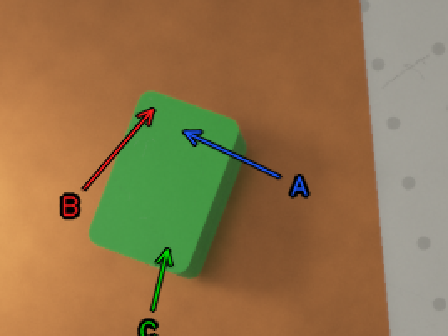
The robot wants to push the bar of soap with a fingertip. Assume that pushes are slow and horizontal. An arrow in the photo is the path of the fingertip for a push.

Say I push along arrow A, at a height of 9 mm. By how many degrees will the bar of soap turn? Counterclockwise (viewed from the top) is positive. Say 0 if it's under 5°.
34
